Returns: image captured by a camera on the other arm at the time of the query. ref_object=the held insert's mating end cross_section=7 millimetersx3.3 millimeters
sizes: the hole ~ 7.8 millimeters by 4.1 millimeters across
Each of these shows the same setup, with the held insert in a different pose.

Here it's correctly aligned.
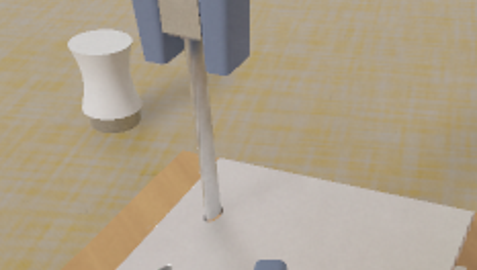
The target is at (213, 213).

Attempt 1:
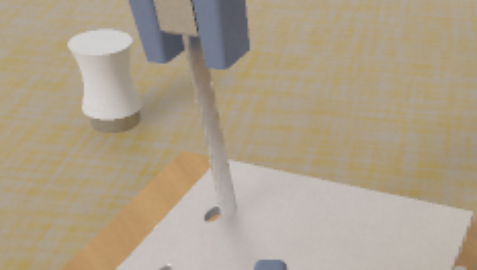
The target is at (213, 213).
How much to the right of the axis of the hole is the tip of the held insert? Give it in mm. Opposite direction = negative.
4

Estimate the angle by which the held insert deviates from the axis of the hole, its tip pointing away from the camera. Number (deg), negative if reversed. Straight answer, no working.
-2.4
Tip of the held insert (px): (229, 212)

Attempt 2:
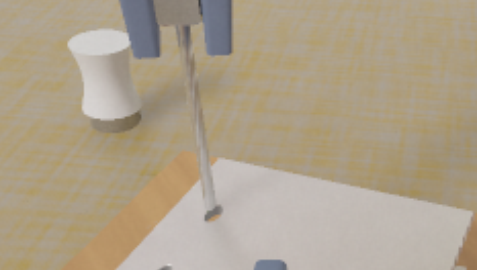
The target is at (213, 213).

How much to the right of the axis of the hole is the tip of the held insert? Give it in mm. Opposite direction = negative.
-1

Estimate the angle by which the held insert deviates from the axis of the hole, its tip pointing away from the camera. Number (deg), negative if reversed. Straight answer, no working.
-1.0

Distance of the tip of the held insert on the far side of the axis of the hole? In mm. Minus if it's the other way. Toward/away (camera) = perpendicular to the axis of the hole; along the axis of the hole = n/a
2
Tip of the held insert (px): (210, 203)

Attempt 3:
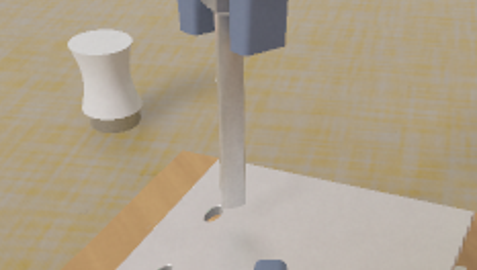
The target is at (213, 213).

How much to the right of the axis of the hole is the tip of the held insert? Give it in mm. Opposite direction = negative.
6

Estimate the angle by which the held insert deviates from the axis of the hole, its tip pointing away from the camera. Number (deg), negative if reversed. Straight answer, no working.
-4.8

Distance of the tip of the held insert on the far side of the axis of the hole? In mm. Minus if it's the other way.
-5
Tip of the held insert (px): (233, 204)

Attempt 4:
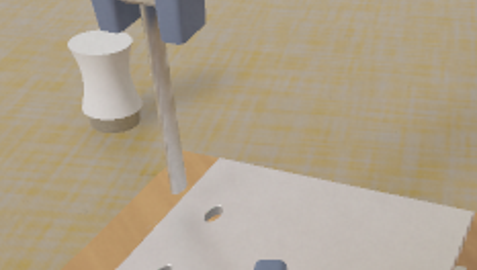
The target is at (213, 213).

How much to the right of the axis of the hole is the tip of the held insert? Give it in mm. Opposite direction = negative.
-8

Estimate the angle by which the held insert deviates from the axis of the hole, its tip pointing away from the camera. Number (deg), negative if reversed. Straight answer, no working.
-2.0

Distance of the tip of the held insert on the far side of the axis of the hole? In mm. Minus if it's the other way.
6
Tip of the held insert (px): (179, 188)

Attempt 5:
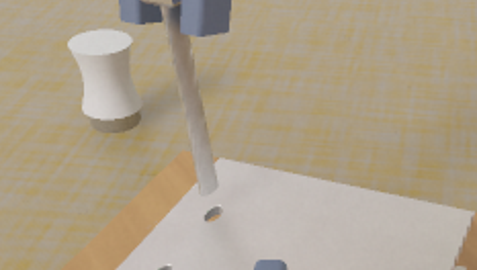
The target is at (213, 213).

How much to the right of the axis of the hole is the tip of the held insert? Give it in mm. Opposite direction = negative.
0

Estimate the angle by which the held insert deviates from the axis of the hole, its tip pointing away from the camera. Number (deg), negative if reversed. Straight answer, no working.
-3.7

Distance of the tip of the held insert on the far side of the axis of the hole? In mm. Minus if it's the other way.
4
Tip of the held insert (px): (209, 190)

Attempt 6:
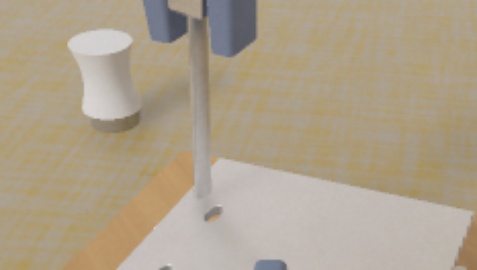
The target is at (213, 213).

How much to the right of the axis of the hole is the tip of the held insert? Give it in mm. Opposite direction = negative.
-2

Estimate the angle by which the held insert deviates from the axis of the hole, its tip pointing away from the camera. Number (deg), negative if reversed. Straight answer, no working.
-0.3

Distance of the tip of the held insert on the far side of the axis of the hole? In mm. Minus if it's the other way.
7
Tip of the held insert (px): (202, 193)

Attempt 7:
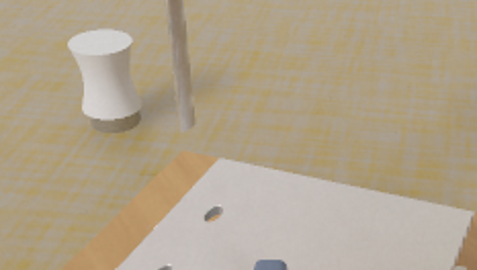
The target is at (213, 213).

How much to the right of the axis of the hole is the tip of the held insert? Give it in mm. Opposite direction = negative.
-4

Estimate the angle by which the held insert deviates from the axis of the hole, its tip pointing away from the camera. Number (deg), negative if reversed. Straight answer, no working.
-2.2

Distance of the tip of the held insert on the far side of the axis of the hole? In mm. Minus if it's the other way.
9
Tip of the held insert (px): (187, 125)
